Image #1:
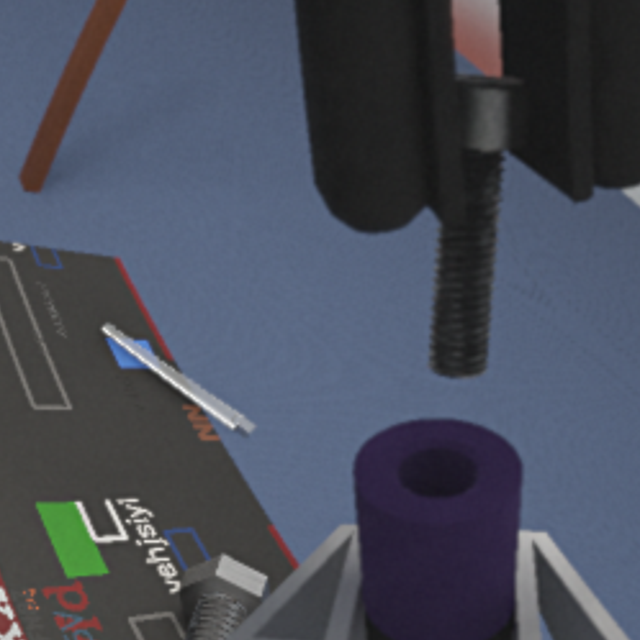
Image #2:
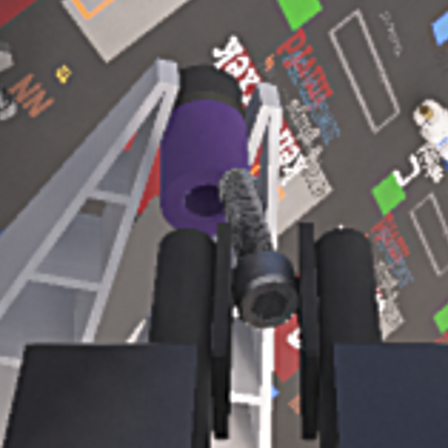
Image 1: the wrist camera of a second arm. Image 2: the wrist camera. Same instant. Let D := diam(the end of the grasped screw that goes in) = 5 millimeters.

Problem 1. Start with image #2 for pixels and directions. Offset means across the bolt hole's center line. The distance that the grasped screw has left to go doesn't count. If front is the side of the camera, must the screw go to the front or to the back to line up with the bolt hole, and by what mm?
To the back, 7.3 mm.
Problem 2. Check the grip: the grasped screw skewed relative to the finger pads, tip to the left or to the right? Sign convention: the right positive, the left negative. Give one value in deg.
-11
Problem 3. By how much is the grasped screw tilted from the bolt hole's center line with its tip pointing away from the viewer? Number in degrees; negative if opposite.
9
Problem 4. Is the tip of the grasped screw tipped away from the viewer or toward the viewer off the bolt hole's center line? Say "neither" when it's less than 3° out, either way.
away
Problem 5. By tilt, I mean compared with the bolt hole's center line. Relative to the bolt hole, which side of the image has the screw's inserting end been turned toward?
Left
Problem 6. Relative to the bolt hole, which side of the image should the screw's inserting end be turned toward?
Right
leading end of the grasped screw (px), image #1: (457, 368)
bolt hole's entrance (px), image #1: (438, 467)
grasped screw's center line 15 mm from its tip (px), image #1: (471, 186)
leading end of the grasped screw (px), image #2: (236, 182)
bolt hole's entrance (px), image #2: (207, 203)
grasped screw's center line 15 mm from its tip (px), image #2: (256, 257)
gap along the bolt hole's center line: 3.7 mm
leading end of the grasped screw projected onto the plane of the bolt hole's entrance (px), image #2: (234, 162)
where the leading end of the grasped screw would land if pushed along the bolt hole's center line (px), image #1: (456, 405)
